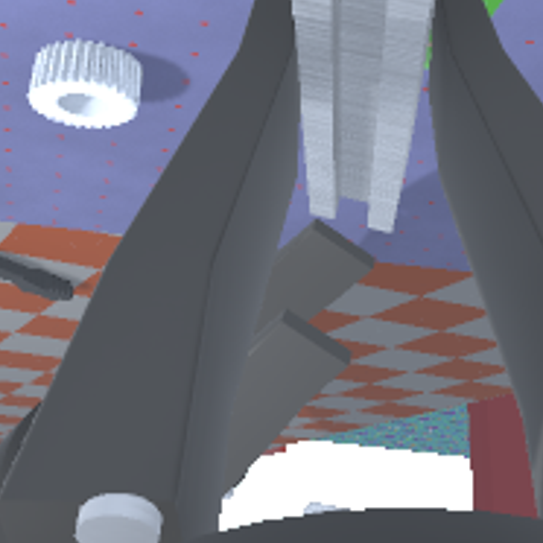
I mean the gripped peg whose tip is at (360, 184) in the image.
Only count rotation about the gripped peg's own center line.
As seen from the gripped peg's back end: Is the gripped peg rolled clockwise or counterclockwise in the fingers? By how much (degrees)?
clockwise, 14 deg
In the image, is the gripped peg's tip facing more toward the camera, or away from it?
away
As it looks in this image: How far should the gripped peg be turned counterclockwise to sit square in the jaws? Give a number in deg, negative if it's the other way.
14
